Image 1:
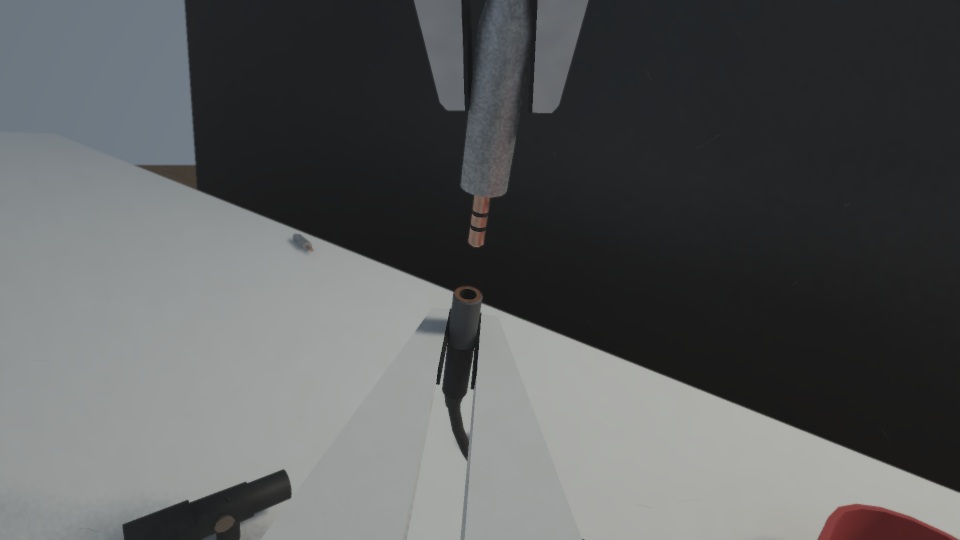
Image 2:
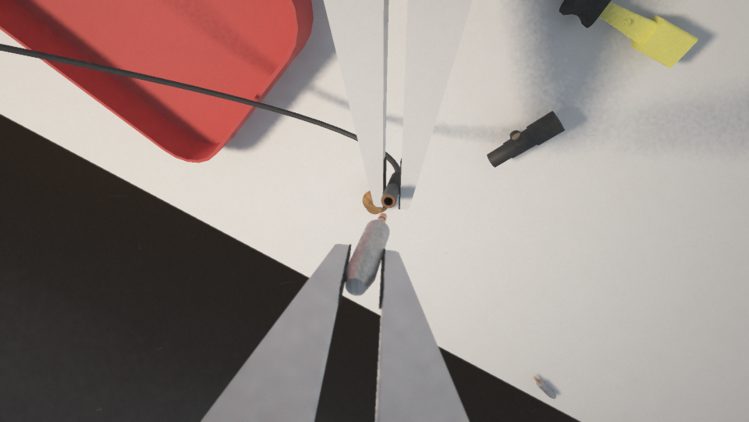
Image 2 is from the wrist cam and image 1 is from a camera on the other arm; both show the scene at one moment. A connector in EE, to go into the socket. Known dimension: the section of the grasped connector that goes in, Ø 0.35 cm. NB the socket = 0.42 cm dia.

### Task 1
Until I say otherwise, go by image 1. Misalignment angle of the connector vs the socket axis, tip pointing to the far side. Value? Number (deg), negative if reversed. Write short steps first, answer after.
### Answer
If it were straight, the connector would be seen about 60° from end-on
It's seen about 60° from end-on
Its rear end leans 60 - 60 = 0°
=> 0
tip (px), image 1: (475, 244)
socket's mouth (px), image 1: (468, 294)
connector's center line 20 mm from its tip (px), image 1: (487, 159)
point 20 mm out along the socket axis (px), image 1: (478, 221)
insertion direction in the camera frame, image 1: [-0.13, 0.83, 0.55]
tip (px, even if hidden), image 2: (383, 216)
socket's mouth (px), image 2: (388, 201)
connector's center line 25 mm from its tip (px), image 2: (372, 244)
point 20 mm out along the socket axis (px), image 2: (381, 219)
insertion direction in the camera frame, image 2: [0.18, -0.40, 0.90]
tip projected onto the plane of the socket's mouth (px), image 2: (387, 203)
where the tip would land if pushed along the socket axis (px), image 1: (469, 291)
